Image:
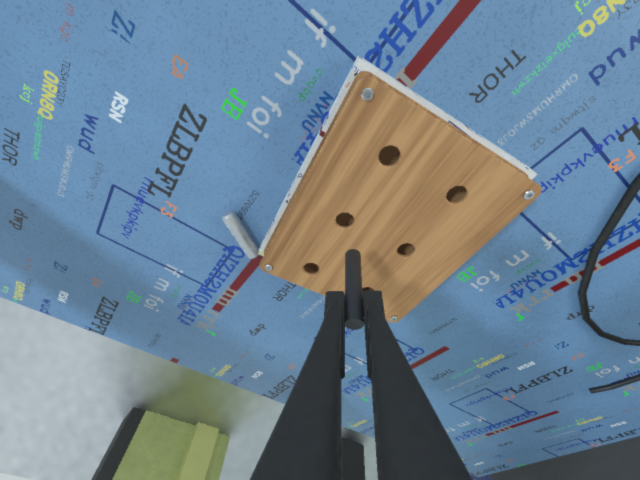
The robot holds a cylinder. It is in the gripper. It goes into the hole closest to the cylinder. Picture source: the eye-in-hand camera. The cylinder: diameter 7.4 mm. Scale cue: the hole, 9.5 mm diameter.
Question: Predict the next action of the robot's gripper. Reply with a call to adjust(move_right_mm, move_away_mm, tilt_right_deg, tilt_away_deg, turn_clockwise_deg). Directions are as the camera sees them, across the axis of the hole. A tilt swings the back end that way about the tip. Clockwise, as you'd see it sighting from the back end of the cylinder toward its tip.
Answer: adjust(-3.4, -7.3, 1, -4, 0)
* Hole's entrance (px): (344, 221)
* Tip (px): (352, 254)
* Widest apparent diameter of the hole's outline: 19 px
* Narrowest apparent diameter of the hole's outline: 16 px
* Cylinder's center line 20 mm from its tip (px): (353, 287)
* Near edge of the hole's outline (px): (344, 213)
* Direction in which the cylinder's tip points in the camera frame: [0.06, -0.67, 0.74]
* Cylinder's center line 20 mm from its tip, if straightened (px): (354, 284)
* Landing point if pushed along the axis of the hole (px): (351, 232)
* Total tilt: 4 degrees
